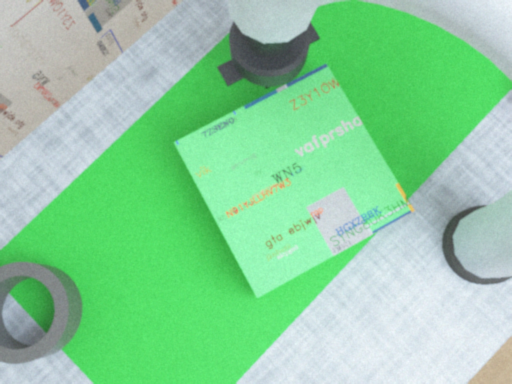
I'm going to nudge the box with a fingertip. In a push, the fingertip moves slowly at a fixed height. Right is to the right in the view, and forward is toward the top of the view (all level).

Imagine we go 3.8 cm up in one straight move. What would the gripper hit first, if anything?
Nothing
